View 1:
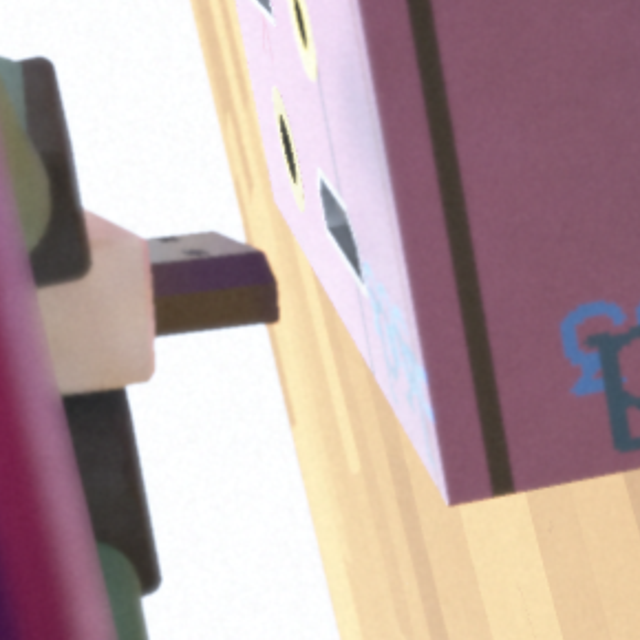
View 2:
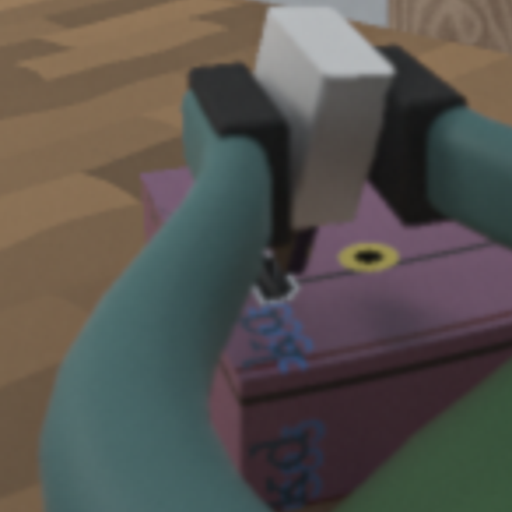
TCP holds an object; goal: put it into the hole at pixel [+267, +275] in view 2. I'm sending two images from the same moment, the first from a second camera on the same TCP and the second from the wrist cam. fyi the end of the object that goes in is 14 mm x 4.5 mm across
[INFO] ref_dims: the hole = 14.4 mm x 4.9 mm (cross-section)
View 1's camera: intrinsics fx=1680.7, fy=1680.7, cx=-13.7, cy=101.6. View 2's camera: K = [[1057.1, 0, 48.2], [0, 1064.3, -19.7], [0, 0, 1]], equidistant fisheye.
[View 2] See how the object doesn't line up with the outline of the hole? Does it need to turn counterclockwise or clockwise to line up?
clockwise
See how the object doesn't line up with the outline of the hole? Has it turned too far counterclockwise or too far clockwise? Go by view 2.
counterclockwise
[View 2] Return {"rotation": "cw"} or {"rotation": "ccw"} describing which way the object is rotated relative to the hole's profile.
{"rotation": "ccw"}
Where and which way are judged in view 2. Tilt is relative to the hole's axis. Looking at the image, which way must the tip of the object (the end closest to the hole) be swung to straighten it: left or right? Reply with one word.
right
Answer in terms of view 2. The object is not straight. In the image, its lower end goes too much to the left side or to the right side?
left
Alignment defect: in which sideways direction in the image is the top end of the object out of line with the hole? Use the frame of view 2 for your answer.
Right
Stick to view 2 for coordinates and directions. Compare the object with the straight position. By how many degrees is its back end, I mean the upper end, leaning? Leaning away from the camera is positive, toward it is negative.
-9.6°
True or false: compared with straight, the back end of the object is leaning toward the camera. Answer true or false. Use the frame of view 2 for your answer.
true
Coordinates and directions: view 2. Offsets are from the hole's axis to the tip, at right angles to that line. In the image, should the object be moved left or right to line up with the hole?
Left
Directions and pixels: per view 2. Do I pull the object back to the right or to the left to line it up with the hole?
left
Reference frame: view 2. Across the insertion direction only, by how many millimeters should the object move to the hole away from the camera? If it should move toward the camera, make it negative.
+5.6 mm
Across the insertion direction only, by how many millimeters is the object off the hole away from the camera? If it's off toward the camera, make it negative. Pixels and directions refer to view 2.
-5.6 mm
